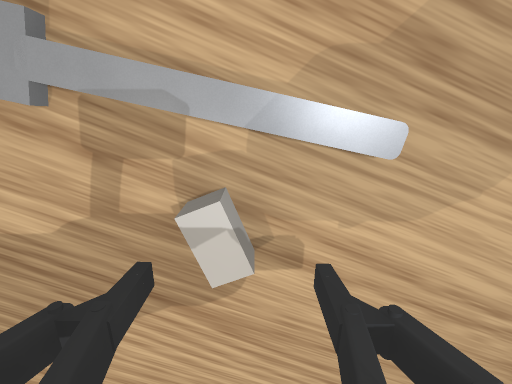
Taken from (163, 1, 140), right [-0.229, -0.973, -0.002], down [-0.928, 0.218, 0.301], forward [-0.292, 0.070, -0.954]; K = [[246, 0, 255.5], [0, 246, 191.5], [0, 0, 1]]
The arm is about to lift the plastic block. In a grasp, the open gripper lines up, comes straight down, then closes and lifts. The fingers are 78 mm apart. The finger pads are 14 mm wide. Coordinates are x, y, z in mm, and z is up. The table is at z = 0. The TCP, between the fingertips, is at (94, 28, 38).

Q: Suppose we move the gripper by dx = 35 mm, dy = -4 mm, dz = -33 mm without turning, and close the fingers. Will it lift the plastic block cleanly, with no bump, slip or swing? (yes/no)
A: no

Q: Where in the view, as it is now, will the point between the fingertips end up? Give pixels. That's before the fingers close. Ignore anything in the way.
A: (229, 186)

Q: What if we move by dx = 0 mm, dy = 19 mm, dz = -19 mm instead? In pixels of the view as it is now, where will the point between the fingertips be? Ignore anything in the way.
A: (204, 260)

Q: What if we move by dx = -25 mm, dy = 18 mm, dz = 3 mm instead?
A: (211, 326)
